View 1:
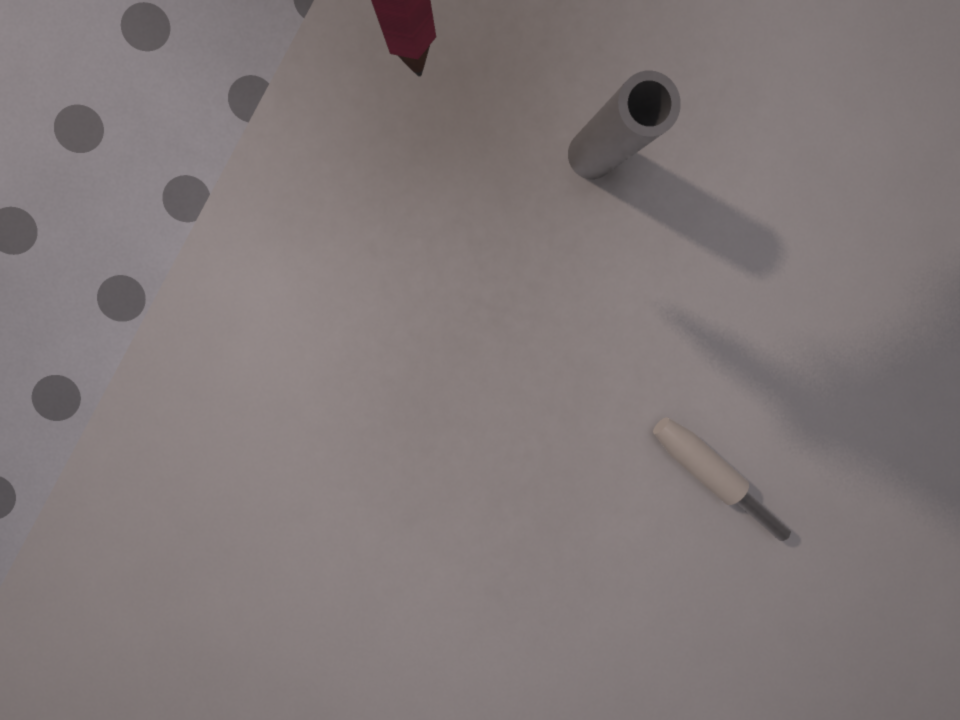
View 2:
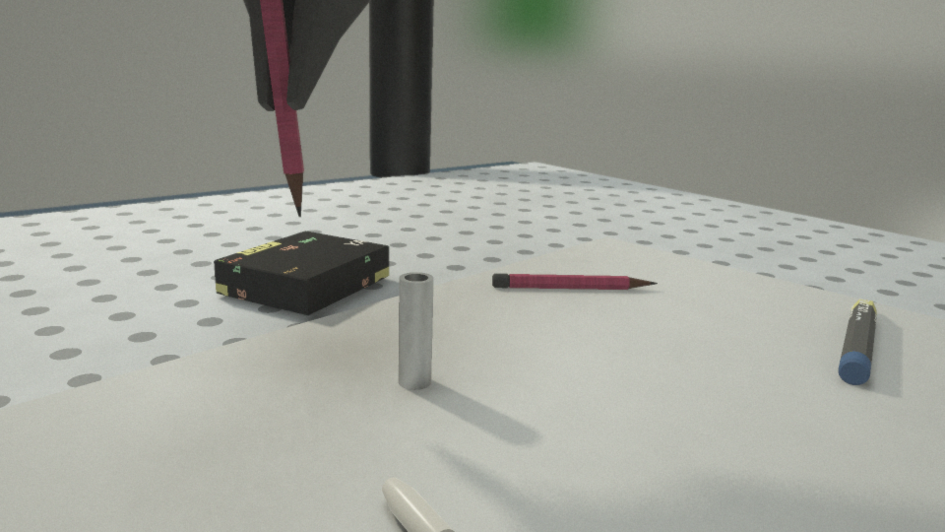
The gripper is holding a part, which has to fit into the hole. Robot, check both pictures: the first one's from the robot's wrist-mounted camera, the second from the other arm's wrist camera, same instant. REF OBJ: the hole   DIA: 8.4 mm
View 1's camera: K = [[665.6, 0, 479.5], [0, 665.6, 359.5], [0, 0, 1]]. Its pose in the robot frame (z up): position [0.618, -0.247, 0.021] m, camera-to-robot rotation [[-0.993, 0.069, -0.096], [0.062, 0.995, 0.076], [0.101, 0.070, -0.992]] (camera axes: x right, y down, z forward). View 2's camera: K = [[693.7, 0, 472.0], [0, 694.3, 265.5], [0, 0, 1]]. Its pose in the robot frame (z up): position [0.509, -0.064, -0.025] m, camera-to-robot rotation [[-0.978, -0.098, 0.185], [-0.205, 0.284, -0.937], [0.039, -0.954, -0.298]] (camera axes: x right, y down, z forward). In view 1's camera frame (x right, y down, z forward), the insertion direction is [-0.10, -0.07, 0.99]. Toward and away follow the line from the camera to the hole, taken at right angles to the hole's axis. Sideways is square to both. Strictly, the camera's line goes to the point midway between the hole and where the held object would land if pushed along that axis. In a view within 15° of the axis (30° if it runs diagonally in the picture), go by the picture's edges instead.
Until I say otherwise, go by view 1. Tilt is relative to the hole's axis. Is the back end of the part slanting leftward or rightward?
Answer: It slants leftward.
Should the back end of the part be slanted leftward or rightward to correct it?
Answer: It should be slanted rightward.
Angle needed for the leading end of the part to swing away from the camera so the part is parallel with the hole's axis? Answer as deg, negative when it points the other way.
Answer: -3
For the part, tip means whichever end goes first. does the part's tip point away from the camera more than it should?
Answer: yes
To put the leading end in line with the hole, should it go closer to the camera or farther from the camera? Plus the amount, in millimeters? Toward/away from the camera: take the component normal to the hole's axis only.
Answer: Farther, 24 mm
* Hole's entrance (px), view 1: [649, 103]
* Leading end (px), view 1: [419, 74]
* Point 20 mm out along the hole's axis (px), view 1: [695, 63]
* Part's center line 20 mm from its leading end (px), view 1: [404, 16]
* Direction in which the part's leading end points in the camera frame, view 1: [0.00, -0.08, 1.00]
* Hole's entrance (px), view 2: [416, 277]
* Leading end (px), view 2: [299, 217]
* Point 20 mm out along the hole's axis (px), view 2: [417, 220]
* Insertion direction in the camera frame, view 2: [-0.04, 0.95, 0.30]
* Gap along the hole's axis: 18 mm
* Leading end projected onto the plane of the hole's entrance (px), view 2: [301, 265]
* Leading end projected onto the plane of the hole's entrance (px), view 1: [418, 109]
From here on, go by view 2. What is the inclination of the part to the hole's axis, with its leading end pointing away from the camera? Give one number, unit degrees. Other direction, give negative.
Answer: -2
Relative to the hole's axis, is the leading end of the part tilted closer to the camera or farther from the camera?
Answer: Closer
